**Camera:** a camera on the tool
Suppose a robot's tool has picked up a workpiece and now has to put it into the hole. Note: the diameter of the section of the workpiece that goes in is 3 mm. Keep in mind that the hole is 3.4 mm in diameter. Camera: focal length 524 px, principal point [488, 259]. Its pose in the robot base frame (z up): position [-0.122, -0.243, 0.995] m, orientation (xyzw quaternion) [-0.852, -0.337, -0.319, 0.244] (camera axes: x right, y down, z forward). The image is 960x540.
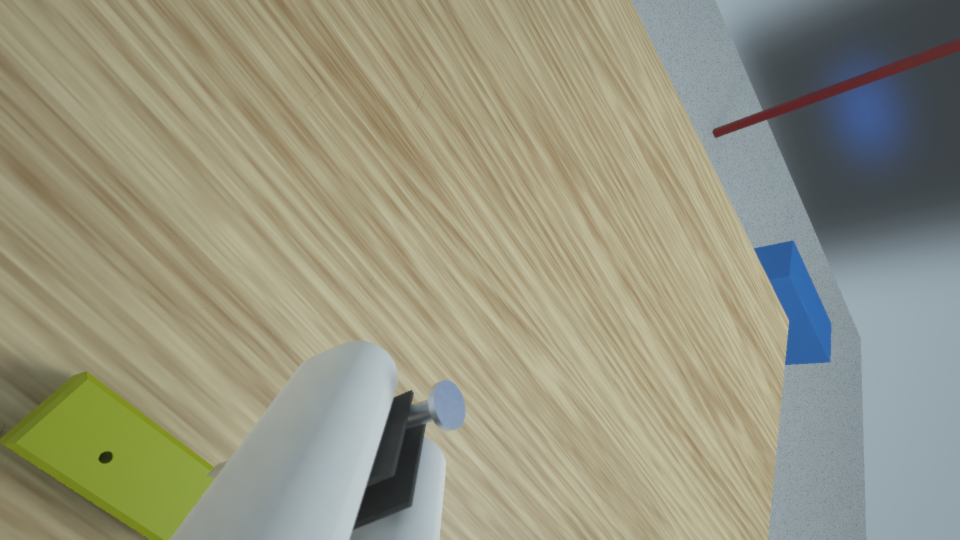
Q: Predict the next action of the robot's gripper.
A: Swing the workpiece's tail end 10° to the left and 12° toward the bottom of the picture, pivoting on its tip. Shift the workpiece 0.9 mm to the left and 1.2 mm toward the bottom of the picture. Then push it straight in.
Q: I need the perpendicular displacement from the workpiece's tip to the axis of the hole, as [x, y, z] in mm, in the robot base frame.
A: [0.0, -1.5, 0.0]
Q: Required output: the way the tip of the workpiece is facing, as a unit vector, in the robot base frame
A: [-0.02, -0.27, -0.96]
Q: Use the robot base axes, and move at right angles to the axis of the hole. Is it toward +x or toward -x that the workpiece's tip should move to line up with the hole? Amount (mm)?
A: 0.0 mm
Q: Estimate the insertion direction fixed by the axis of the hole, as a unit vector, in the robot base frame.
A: [0.00, 0.00, -1.00]
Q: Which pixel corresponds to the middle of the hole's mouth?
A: [105, 457]
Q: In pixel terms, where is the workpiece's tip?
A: [208, 474]
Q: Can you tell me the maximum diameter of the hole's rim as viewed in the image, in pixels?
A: 15
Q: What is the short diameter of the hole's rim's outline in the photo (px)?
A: 11
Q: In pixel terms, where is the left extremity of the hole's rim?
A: [98, 457]
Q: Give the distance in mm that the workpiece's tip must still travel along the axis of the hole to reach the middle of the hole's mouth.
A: Hard to tell from nearly end-on: probably 74 to 95 mm. A look from the side would help.
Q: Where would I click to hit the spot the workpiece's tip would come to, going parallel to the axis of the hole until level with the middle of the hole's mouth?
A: [110, 452]
